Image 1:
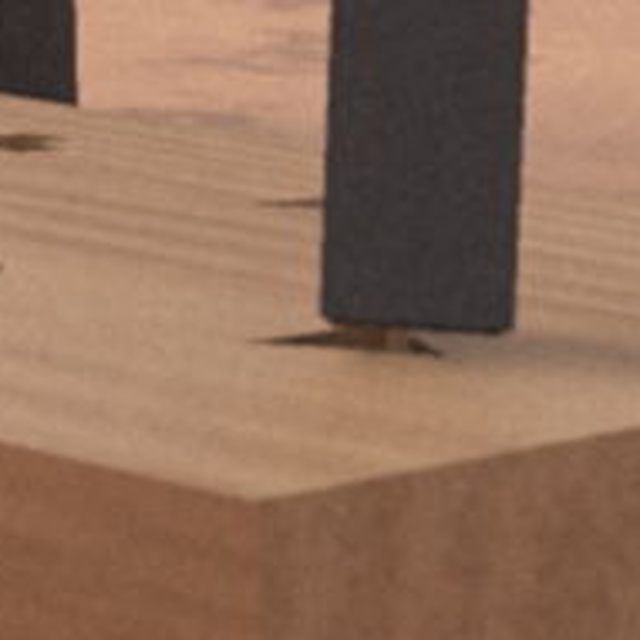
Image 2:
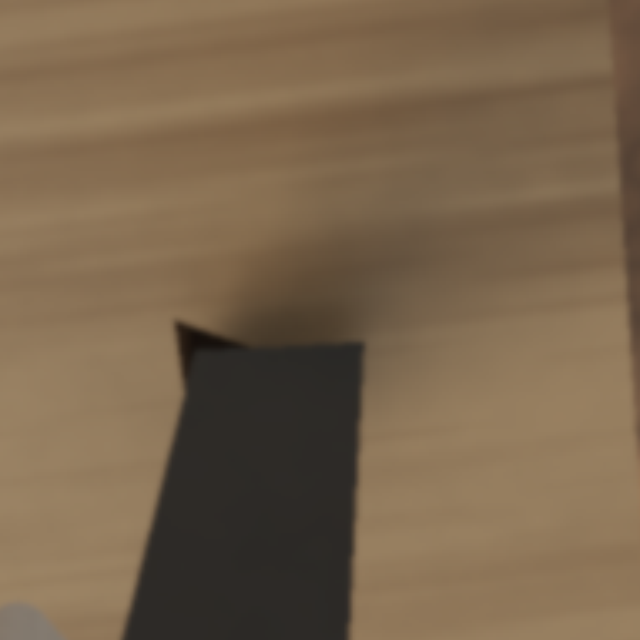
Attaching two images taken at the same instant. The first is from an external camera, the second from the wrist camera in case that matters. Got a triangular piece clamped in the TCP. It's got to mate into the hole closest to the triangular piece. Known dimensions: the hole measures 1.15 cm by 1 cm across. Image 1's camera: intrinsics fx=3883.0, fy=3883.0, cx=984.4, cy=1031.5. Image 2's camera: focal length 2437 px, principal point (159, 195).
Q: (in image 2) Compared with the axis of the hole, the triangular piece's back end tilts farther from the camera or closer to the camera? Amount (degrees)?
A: closer, 8°
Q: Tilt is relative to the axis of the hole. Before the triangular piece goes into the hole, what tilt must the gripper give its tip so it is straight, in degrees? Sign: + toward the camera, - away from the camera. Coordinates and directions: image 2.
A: +8°
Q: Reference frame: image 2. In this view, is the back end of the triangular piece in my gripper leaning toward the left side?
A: Yes
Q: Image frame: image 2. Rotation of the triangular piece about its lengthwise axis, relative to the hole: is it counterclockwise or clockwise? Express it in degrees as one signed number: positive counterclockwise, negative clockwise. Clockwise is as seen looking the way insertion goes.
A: 28
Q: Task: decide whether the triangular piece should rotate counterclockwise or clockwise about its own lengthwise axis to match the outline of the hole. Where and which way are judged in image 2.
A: clockwise
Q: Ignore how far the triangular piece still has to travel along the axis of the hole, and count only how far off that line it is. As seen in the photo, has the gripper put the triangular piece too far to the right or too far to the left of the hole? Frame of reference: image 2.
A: It has put it too far to the right.
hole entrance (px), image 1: (359, 339)
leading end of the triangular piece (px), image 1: (402, 330)
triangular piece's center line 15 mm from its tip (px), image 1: (413, 52)
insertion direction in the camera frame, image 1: [-0.05, 0.94, 0.34]
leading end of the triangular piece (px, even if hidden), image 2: (283, 390)
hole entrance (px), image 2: (234, 390)
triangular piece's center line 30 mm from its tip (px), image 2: (256, 581)
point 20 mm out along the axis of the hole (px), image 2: (247, 551)
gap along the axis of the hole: 1.0 mm
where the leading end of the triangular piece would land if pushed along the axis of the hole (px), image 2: (282, 383)
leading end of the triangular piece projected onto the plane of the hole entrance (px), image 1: (402, 347)
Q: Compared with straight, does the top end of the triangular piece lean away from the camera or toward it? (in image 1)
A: away
